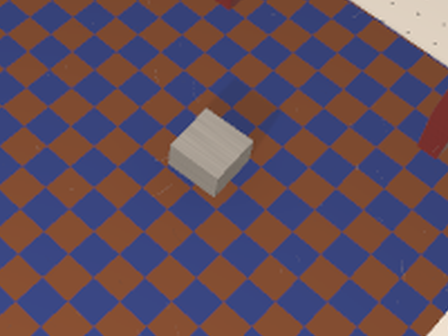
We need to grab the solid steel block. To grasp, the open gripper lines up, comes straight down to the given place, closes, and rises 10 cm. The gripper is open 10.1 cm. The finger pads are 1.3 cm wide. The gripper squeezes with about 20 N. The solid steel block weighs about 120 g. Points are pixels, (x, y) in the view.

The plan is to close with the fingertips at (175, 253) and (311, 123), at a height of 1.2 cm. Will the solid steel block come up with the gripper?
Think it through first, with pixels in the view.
Way in: clear.
Between the pads: nothing. They close 0.4 cm to the side of it.
Answer: No.
